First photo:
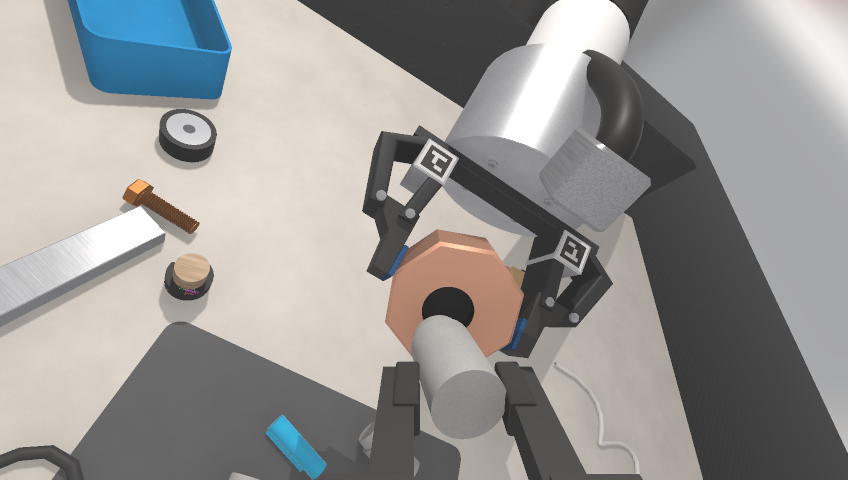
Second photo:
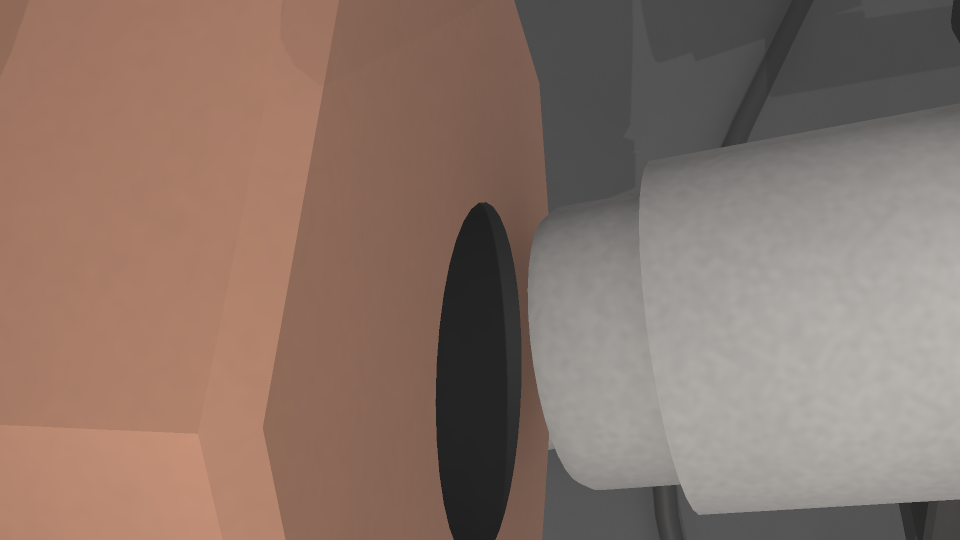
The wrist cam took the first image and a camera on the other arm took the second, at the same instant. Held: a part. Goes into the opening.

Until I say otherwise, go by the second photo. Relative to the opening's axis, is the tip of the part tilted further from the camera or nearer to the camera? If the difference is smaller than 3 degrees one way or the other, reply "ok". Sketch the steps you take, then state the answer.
If it were straight, the part would be seen about 81° from end-on
It's seen about 75° from end-on
Its rear end leans 81 - 75 = 6° nearer to the camera, so its tip points further from the camera
So: further
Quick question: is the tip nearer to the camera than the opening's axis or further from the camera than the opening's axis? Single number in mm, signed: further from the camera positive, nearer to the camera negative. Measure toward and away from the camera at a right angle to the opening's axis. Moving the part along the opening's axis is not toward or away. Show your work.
The second photo: tip at (571, 347), opening at (486, 379)
The first photo: tip at (436, 336), opening at (448, 311)
Let g be the gap along the axis, d the offset away from the second photo's camera, and s the offset downward in the second photo
s ≈ -2.4 mm
In the second photo it looks 6.5 mm out along the axis: 0.97 g + 0.23 d = 6.5
In the first photo it looks -7.0 mm across the axis (right is positive): -0.76 d - 0.65 s = -7.0
Solving: g = 4.0 mm, d = 11.3 mm
So: +11.3
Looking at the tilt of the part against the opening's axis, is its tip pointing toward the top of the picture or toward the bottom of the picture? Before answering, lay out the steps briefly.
Tip at (571, 347)
20 mm back along its center line: (846, 313)
If it were straight, that would be at (847, 352)
The difference has a component of 38.0 px toward the top of the picture
At about 14.11 px/mm, that's 38.0 / 14.11 = 2.7 mm
Its rear end leans asin(2.7 / 20) = 8° that way, so its tip points toward the bottom of the picture
So: down
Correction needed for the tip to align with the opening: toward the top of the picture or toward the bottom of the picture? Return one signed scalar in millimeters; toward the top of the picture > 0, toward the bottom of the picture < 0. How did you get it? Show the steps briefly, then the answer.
Tip at (571, 347), opening at (486, 379)
Gap along the axis ≈ 4.0 mm
Pushed straight in, it lands at (520, 346)
Its miss has a component of 33.2 px toward the top of the picture
Scale that way ≈ 13.9 px/mm
Offset = 33.2 / 13.9 = 2.4 mm
So: -2.4
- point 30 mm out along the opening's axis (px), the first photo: (454, 346)
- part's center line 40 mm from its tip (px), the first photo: (463, 392)
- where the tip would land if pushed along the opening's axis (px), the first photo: (436, 332)
